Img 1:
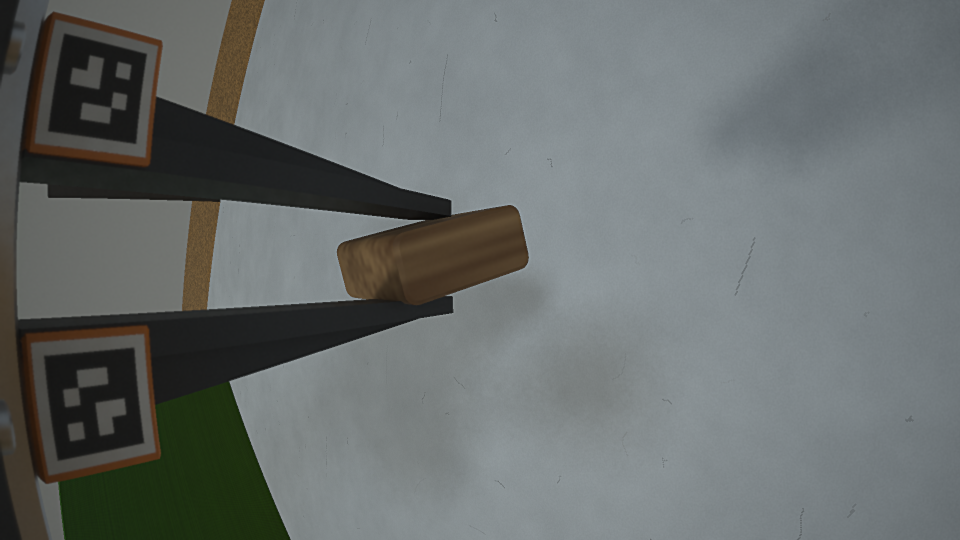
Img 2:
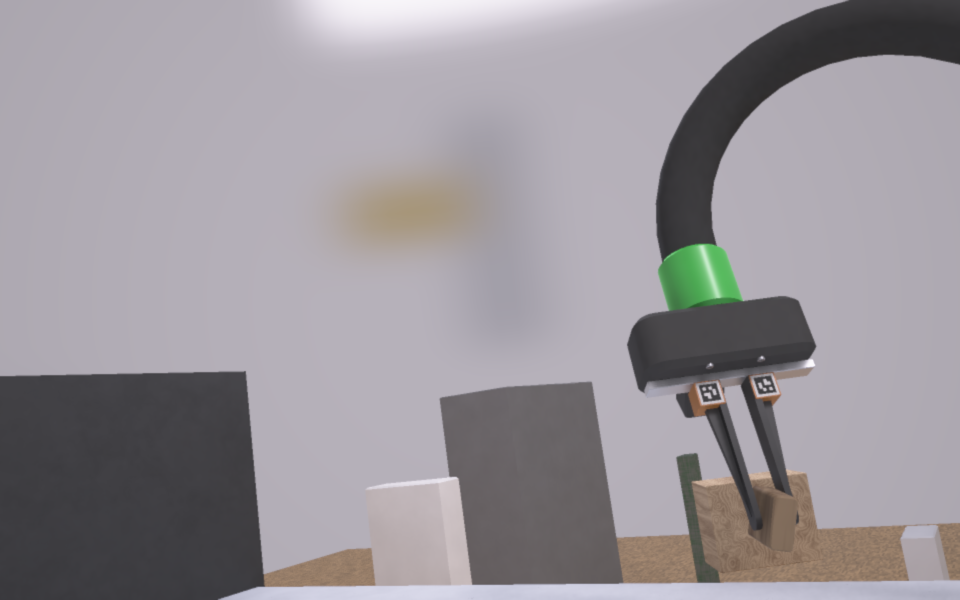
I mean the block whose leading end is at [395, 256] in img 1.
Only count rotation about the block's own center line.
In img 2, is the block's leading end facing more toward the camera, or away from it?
Toward
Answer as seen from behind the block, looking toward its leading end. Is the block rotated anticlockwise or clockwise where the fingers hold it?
Anticlockwise
